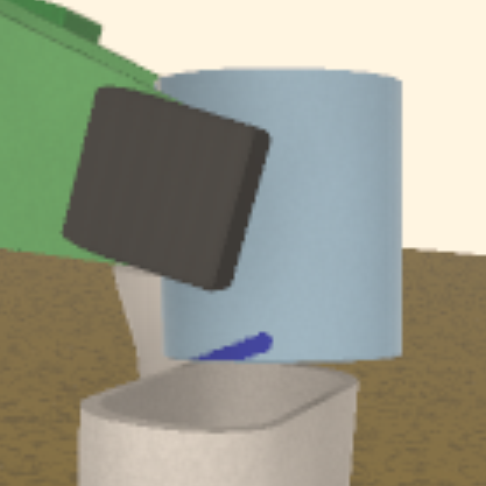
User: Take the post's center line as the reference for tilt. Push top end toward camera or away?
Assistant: toward
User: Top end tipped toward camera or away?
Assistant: away
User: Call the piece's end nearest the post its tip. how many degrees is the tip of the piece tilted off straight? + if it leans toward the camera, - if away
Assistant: +6°
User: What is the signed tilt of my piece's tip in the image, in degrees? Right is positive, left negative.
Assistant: 5°
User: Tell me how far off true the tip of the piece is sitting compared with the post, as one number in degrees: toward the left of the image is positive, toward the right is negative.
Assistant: -5°
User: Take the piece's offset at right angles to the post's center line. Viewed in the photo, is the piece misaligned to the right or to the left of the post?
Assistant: Right
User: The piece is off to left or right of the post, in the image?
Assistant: Right
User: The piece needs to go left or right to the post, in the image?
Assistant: Left
